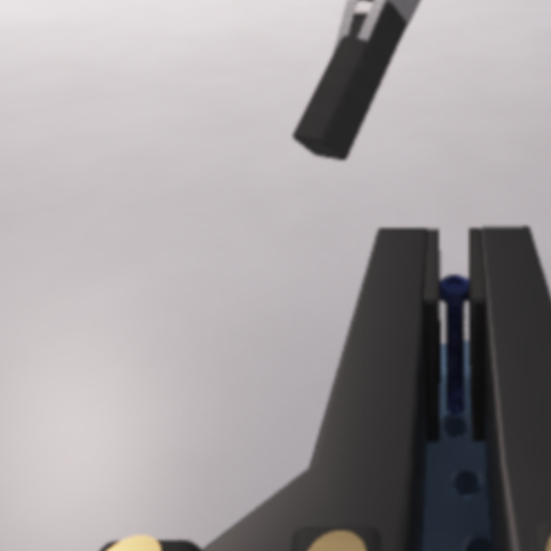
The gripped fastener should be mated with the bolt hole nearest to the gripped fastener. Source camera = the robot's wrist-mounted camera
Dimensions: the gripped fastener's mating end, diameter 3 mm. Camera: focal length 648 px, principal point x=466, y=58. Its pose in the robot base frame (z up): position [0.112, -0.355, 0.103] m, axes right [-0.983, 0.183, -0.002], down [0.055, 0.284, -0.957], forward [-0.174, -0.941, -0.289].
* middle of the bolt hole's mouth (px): x=455, y=424
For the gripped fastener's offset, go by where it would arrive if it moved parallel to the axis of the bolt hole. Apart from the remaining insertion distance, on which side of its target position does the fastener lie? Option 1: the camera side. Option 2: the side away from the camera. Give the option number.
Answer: 2
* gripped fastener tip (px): x=455, y=408
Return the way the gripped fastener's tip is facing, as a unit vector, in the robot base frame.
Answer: [0.00, 0.00, -1.00]
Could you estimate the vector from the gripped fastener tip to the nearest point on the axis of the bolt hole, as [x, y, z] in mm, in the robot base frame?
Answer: [0.4, 2.0, 0.0]
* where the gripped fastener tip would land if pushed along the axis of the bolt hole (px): x=455, y=413
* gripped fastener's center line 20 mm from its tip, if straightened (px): x=454, y=298
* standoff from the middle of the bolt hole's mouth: 1 mm
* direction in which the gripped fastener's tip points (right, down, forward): [0.00, 0.96, 0.29]
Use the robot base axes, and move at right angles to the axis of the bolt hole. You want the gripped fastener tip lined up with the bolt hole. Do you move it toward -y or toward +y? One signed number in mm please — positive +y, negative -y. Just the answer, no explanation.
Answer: 2
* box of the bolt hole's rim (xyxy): [443, 414, 467, 434]
